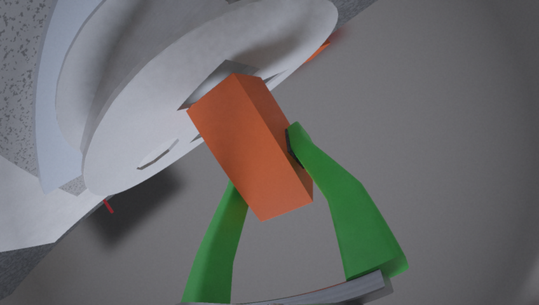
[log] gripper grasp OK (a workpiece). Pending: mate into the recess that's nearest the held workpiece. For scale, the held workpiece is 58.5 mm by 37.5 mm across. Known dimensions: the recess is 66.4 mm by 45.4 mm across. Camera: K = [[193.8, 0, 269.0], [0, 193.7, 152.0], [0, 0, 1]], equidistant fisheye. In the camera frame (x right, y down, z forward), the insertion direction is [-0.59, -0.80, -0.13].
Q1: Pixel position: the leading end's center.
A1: [228, 90]
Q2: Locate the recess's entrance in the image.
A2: [223, 85]
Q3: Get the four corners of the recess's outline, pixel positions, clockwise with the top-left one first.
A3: [225, 59], [260, 68], [222, 100], [176, 110]
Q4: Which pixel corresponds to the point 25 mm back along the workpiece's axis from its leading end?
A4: [247, 120]
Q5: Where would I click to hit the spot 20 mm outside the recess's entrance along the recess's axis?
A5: [239, 106]
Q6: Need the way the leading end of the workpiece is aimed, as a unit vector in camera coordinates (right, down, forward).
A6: [-0.52, -0.83, -0.18]
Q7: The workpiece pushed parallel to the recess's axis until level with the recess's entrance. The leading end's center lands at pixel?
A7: [222, 83]
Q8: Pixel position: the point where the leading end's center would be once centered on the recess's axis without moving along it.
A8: [228, 92]
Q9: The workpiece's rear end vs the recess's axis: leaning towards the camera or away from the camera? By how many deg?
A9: 3° away
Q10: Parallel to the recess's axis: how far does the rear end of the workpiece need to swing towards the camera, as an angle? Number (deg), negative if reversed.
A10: 3
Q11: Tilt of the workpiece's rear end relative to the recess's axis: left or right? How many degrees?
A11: 4° left
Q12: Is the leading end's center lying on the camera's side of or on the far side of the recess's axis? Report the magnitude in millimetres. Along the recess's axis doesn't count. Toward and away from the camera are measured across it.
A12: Unclear from this view: somewhere between 14.0 mm to the camera's side and 3.0 mm to the camera's side. I'd look again from closer, or from another side.
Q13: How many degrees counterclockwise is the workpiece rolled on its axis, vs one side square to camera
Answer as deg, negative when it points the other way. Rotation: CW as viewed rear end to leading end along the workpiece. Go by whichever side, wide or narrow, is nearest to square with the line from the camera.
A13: 21
